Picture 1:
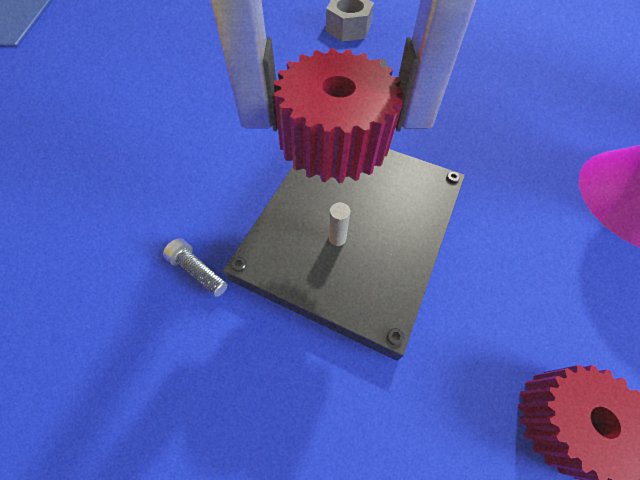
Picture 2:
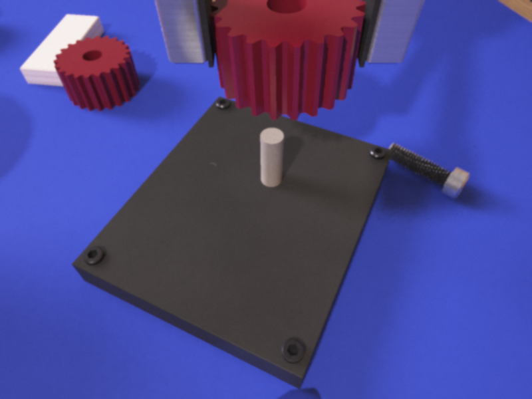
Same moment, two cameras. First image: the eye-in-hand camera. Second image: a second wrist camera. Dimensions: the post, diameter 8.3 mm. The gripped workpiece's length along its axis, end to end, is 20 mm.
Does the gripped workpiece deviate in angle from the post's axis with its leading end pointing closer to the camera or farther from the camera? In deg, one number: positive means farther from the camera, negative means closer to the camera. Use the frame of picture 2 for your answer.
1
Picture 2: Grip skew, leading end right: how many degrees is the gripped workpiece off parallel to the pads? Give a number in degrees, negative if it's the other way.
2
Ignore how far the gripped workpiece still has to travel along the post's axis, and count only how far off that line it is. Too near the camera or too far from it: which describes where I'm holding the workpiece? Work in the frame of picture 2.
Too near the camera.
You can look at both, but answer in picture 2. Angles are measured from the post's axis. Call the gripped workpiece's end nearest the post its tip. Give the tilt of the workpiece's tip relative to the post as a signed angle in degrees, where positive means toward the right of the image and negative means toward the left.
+2°
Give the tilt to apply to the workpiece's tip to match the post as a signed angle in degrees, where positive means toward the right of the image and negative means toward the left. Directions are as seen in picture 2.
-2°
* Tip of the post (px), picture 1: [340, 210]
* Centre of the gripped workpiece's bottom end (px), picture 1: [334, 140]
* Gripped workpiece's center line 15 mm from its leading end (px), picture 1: [337, 102]
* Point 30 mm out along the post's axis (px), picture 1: [345, 160]
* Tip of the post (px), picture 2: [272, 135]
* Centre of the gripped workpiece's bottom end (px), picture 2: [285, 75]
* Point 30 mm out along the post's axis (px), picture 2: [273, 60]
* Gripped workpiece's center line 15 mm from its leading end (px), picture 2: [286, 24]
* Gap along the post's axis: 31 mm
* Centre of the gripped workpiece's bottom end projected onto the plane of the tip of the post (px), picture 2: [282, 152]
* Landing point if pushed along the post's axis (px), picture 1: [331, 194]
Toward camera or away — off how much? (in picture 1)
8 mm away from the camera.
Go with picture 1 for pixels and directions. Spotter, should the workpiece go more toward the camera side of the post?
Yes
